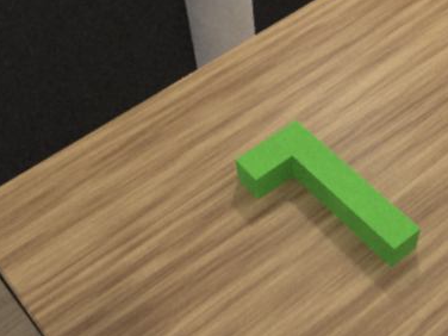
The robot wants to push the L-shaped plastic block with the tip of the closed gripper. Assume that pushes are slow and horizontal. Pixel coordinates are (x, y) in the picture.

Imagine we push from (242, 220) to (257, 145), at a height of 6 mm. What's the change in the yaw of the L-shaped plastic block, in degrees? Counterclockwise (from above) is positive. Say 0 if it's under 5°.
-21
